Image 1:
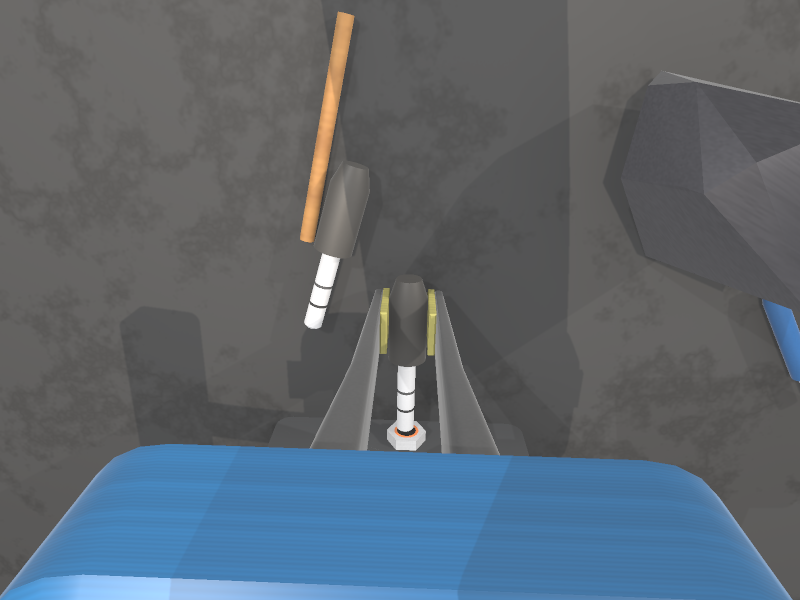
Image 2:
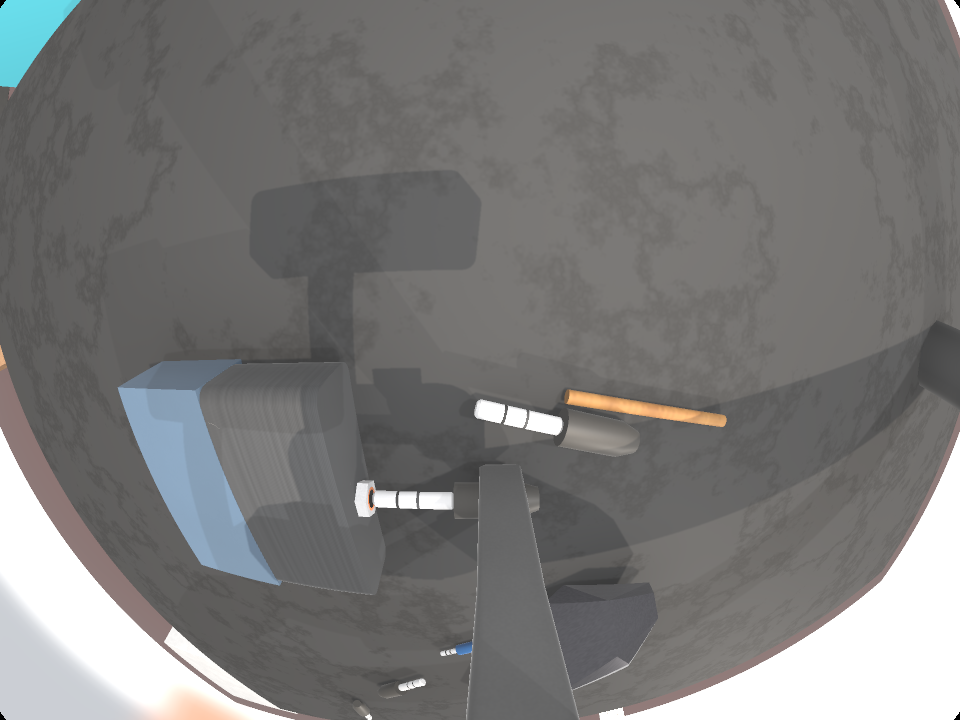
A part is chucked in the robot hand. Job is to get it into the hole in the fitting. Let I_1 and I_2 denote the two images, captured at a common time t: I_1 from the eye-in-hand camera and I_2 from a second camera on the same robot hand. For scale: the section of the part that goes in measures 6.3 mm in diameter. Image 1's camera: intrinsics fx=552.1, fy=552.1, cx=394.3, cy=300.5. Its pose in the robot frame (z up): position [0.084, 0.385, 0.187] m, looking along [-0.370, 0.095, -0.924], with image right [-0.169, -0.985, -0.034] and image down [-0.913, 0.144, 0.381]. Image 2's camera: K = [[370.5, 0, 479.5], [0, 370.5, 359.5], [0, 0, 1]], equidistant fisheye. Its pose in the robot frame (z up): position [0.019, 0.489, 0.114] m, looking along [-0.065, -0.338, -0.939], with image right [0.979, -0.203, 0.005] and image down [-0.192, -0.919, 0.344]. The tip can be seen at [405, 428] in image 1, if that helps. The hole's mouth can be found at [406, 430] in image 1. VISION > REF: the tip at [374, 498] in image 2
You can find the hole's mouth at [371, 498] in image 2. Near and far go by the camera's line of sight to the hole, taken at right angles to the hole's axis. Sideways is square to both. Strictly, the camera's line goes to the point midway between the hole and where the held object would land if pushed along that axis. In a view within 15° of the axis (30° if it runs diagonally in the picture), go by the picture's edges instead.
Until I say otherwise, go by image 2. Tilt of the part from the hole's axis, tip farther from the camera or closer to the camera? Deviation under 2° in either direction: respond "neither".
neither
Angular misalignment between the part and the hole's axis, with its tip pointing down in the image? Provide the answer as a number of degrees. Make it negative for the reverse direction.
0.0
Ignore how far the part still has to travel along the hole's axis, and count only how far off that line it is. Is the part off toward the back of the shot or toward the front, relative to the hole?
Toward the front
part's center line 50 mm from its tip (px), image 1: [408, 305]
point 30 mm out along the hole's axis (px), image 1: [408, 360]
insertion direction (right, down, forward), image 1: [-0.02, 0.92, 0.38]
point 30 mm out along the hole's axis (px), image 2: [451, 500]
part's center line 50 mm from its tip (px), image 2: [510, 499]
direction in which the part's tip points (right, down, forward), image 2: [-1.00, 0.02, 0.00]
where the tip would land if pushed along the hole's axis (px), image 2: [371, 498]
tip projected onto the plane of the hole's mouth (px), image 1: [404, 431]
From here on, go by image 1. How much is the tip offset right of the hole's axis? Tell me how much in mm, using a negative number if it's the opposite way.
-0.5
